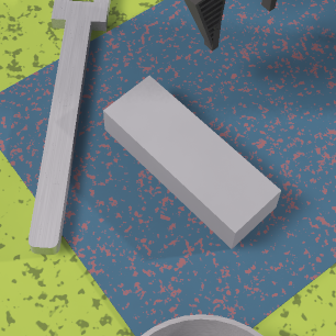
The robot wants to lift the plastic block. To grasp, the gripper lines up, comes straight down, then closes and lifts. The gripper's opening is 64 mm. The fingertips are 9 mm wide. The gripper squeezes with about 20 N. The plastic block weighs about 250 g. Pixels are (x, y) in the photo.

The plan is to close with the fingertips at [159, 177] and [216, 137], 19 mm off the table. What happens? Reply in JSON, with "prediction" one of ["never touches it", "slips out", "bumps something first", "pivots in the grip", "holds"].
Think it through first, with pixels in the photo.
Way in: clear.
The fingers overlap it by 13 mm from their tips.
Width at the pads: 55 mm
Once gripped, the pads press on it about 5° from head-on.
Weight: about 250 g
Center of mass: [188, 158], 0 mm horizontally from the middle of where it's gripped
The pads can hold that.
Answer: {"prediction": "holds"}
